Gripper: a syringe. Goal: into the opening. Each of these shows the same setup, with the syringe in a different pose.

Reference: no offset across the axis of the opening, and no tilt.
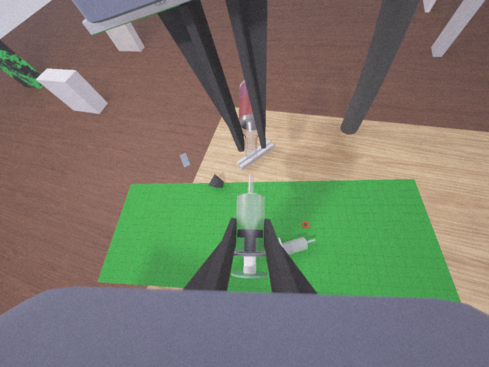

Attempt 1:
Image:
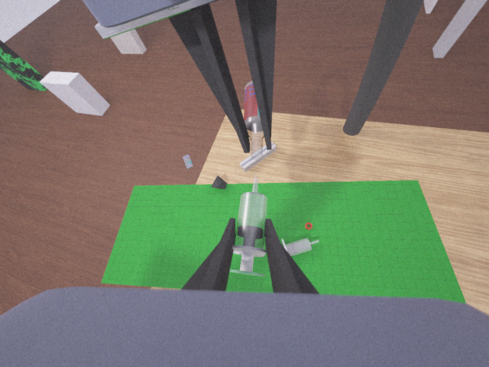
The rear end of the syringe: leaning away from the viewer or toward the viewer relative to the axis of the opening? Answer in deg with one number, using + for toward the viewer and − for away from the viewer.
9
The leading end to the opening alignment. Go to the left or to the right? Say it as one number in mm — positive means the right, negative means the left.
0
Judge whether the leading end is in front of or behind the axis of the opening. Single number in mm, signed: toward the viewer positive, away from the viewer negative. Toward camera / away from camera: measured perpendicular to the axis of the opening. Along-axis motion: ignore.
-6
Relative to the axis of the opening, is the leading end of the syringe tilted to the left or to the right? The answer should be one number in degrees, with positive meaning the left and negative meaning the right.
-5
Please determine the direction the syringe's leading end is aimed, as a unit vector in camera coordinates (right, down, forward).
[0.12, -0.89, 0.44]

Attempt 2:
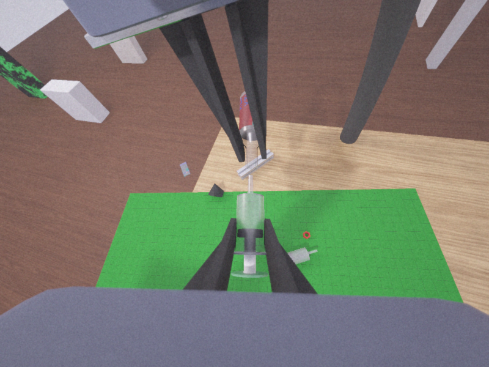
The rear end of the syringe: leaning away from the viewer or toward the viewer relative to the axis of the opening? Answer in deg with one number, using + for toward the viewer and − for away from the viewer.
0
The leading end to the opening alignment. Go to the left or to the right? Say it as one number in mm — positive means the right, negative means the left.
1
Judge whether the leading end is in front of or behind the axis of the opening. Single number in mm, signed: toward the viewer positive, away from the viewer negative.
-1
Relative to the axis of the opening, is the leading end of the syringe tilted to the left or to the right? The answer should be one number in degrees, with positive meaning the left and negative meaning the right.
0
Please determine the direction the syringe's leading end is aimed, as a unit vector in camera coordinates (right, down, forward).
[0.02, -0.95, 0.32]

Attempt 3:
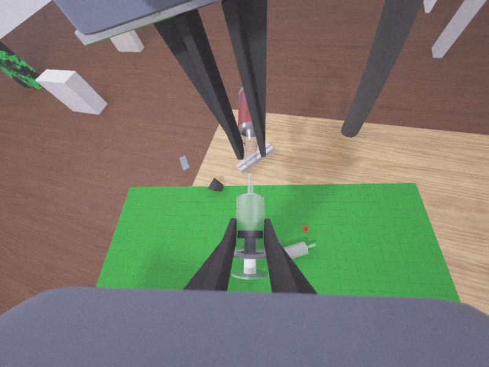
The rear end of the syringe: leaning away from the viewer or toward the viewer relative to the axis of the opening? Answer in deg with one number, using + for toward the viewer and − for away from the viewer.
-4
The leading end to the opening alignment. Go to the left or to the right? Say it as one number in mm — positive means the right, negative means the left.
0
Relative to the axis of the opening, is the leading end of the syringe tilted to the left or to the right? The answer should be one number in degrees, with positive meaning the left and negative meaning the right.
0
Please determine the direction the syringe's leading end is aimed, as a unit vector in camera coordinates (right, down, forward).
[0.01, -0.97, 0.23]

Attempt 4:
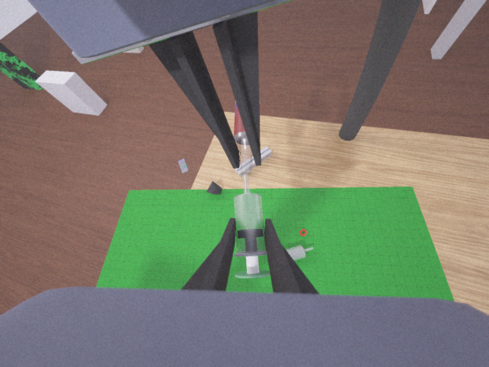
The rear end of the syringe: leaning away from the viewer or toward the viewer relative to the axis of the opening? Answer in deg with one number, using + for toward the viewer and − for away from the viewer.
1
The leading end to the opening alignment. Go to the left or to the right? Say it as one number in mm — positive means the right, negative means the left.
0
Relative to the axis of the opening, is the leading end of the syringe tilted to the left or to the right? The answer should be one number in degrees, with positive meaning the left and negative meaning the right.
5
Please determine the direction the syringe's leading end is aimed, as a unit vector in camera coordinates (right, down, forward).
[-0.07, -0.95, 0.30]

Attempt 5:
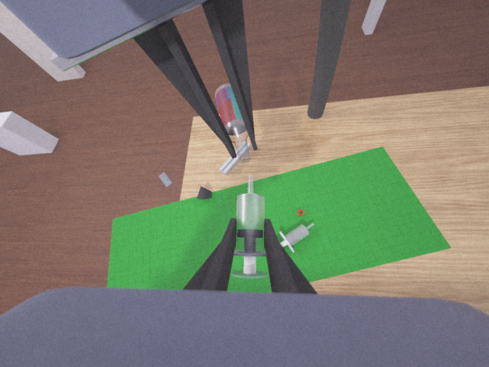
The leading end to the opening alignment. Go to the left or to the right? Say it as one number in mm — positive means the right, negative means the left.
-1
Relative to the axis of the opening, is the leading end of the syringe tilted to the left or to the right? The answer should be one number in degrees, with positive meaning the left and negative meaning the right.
-15
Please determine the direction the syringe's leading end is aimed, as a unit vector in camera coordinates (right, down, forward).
[0.02, -0.96, 0.29]

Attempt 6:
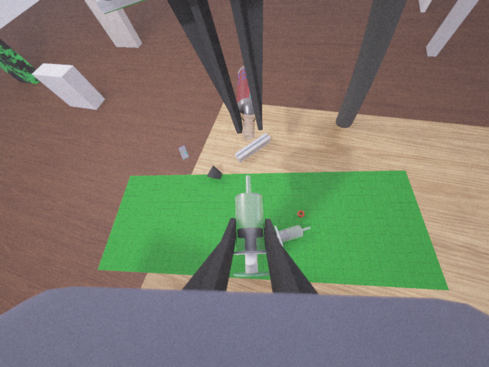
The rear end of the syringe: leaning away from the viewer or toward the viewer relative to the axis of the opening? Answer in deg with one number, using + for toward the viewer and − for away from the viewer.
5
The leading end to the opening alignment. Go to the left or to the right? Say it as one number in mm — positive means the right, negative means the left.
0
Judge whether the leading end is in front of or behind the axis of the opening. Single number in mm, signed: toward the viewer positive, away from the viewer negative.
1
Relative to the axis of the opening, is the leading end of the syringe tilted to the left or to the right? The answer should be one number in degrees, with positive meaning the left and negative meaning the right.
3
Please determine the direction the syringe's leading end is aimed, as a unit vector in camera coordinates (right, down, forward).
[-0.03, -0.93, 0.36]
